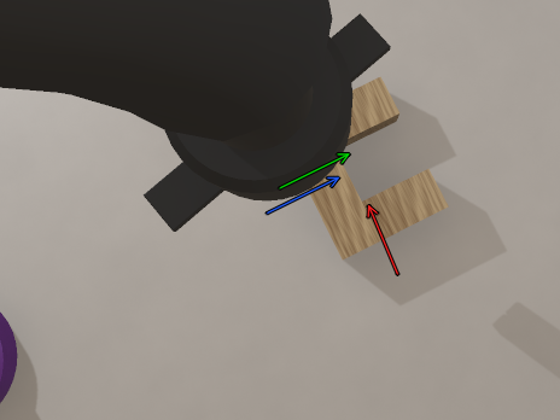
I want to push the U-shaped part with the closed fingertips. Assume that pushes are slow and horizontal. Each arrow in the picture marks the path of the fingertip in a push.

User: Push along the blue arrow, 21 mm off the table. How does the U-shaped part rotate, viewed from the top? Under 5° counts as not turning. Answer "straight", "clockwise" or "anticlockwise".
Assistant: straight
